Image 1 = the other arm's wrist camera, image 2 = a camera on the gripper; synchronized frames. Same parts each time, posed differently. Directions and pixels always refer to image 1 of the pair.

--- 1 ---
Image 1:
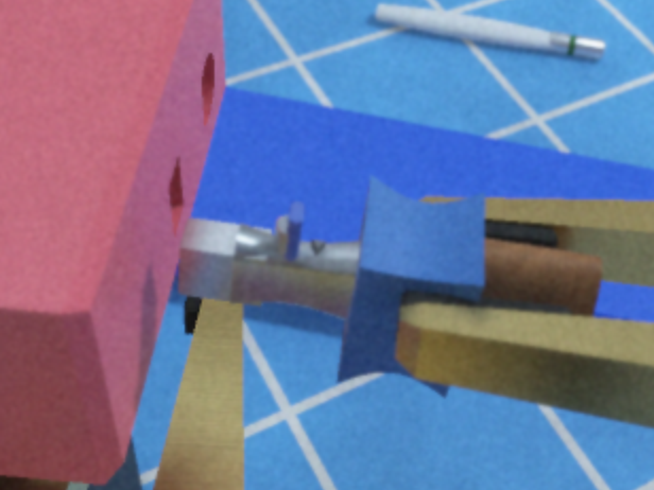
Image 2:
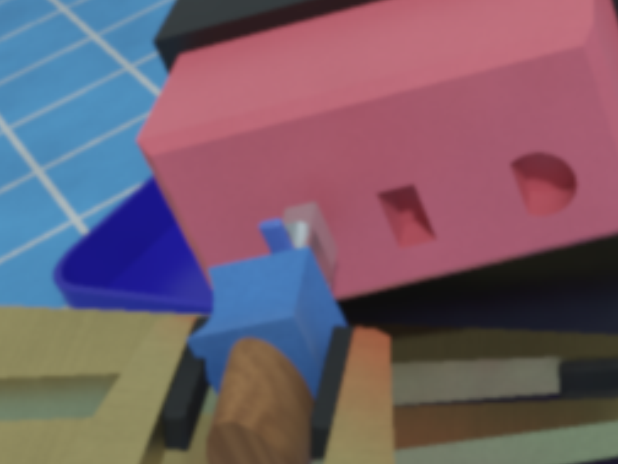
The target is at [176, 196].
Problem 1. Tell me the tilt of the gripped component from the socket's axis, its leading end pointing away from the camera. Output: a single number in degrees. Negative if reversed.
-3

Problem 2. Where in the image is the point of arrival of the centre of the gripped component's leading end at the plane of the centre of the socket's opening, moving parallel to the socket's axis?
[151, 252]

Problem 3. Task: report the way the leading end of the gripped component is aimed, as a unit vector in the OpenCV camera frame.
[-0.99, -0.16, -0.06]

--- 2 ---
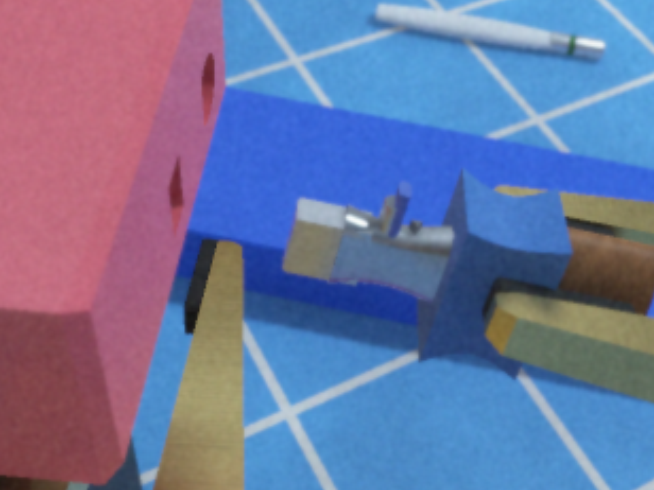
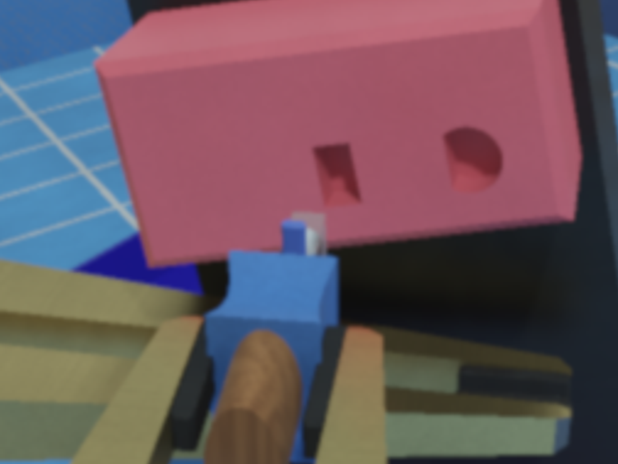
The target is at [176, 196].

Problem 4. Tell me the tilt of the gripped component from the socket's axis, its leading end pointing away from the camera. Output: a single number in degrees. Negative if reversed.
-8

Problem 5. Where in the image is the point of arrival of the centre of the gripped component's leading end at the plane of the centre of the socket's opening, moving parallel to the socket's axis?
[175, 222]

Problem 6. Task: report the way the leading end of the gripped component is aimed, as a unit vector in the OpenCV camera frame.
[-0.96, -0.22, -0.15]

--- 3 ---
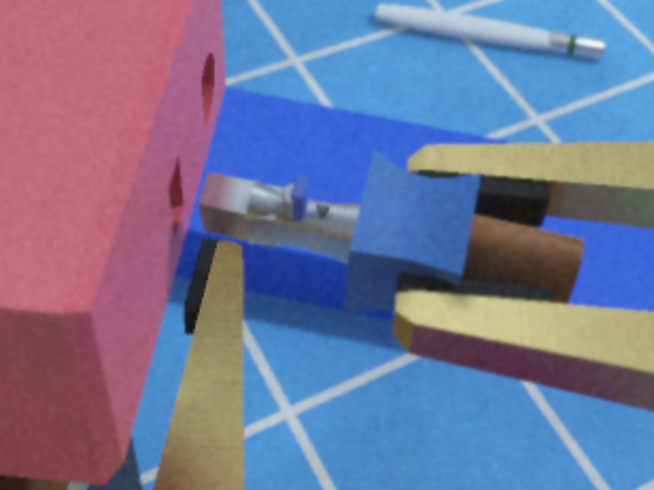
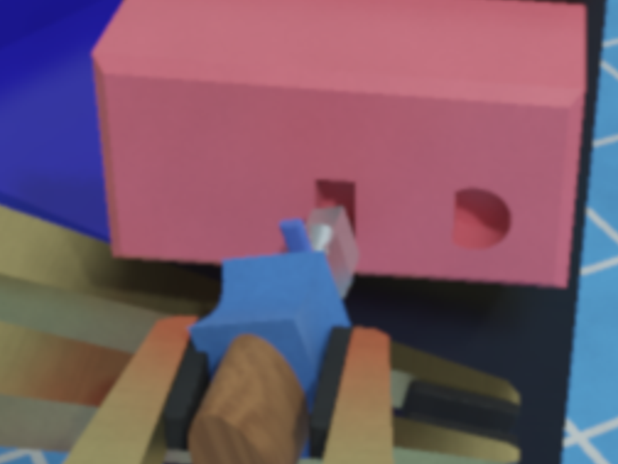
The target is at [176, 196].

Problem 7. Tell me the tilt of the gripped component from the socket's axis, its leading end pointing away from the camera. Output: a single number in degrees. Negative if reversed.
+2

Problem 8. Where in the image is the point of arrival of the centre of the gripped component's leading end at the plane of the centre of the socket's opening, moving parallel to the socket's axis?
[178, 199]

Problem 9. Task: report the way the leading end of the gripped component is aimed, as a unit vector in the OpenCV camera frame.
[-0.98, -0.21, 0.02]

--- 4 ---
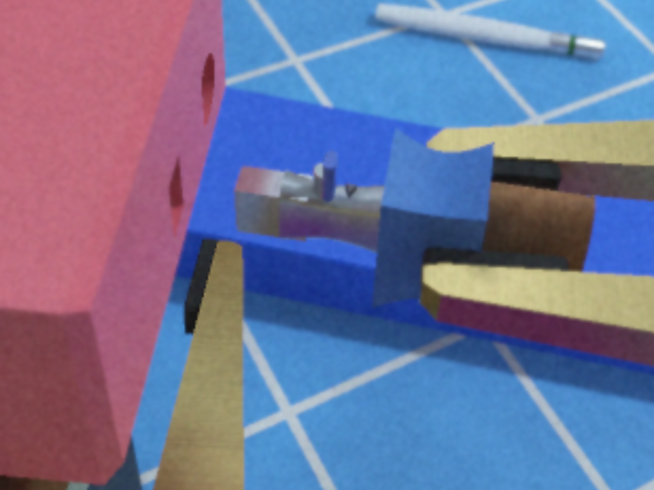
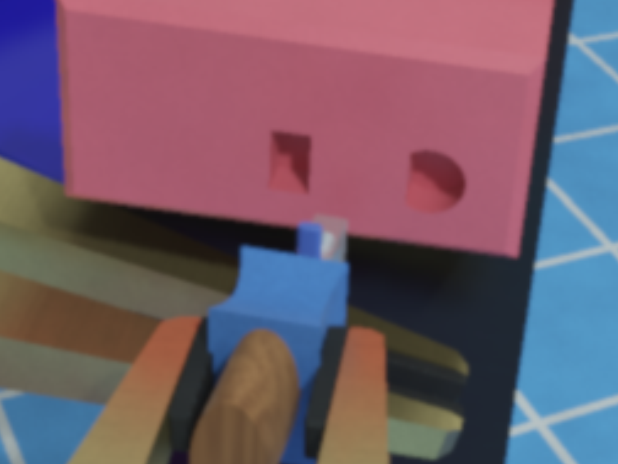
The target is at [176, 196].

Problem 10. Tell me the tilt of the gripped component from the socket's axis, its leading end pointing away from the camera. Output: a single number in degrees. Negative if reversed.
+3

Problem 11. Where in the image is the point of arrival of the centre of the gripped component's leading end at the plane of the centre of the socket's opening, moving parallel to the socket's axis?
[192, 194]

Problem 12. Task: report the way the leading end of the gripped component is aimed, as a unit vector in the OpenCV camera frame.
[-0.99, -0.14, 0.03]

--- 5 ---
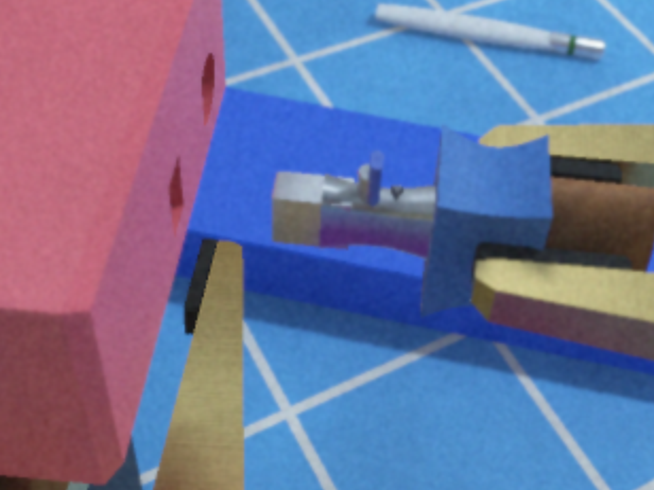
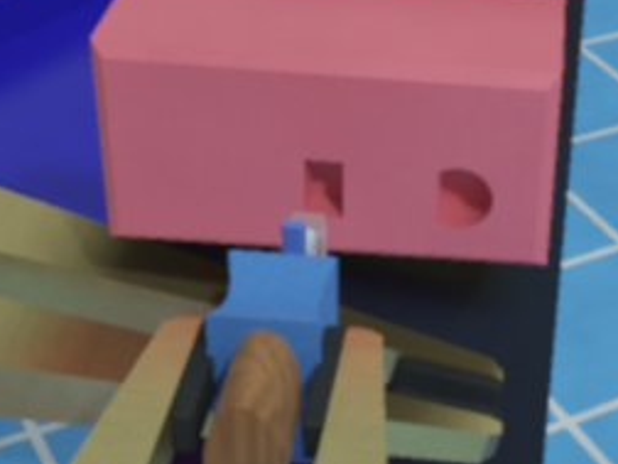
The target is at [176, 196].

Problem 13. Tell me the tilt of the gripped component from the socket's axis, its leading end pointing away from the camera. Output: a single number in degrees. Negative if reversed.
0

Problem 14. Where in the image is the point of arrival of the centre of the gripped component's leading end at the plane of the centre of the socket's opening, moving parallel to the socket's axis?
[176, 196]

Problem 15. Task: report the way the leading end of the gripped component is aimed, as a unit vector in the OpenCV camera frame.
[-0.99, -0.10, -0.02]
